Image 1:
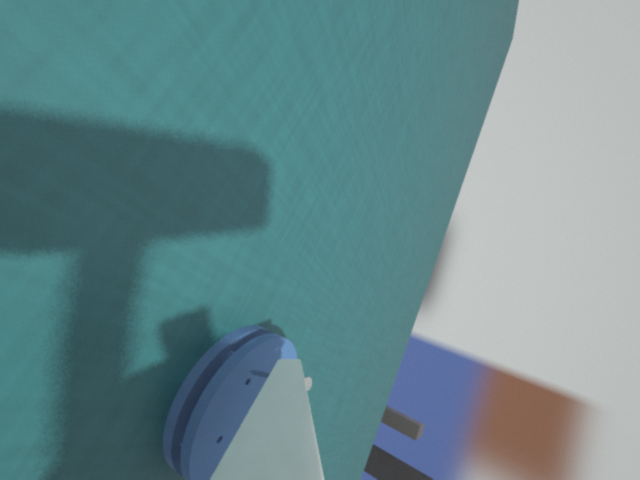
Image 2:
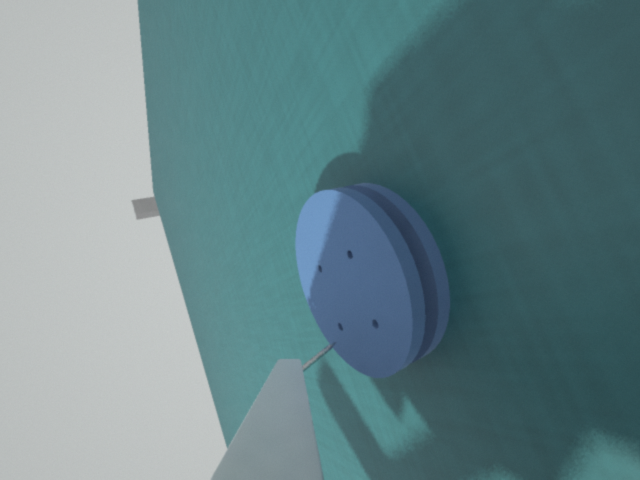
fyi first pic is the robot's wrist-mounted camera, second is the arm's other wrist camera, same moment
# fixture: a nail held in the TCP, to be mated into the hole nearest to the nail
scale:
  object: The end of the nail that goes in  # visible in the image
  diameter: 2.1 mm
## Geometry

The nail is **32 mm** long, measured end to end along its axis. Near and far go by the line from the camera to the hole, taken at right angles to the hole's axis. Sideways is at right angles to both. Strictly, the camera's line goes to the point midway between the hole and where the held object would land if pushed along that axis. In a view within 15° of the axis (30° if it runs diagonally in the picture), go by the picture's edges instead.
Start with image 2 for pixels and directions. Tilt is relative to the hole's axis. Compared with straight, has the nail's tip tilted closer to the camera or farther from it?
Closer to the camera.
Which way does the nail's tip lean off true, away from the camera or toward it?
Toward
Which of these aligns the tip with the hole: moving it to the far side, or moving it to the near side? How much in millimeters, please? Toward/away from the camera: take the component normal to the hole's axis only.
near side, 5.4 mm
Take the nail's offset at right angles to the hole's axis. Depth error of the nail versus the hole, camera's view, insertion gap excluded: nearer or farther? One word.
farther
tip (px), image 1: (249, 371)
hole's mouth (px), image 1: (248, 381)
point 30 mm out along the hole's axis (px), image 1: (305, 416)
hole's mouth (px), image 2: (340, 327)
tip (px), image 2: (336, 341)
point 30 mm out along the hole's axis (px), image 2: (269, 358)
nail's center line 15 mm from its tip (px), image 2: (305, 366)
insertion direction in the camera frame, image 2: [0.85, -0.23, 0.48]
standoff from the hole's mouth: 1.6 mm
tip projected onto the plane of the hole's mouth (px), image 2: (339, 340)
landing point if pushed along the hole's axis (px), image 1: (247, 369)
